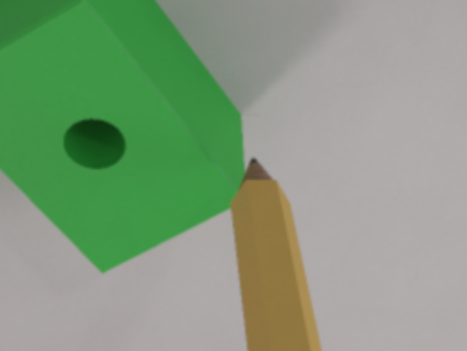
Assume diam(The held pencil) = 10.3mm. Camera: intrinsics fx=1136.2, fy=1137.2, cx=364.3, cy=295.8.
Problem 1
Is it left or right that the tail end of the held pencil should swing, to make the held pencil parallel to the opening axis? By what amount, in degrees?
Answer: left, 1°
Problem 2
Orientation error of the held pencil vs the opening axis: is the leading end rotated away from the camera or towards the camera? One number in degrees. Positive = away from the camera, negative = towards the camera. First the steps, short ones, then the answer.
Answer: If it were straight, the held pencil would be seen about 36° from end-on
It's seen about 25° from end-on
Its tail end leans 36 - 25 = 11° towards the camera, so its leading end points away from the camera
So: +11
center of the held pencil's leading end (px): [253, 160]
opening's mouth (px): [94, 144]
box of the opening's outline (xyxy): [63, 118, 125, 169]
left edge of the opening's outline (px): [63, 143]
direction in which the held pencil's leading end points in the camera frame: [-0.15, -0.52, 0.84]
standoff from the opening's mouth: 2.6 mm
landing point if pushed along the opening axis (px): [252, 151]
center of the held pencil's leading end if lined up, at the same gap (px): [93, 152]
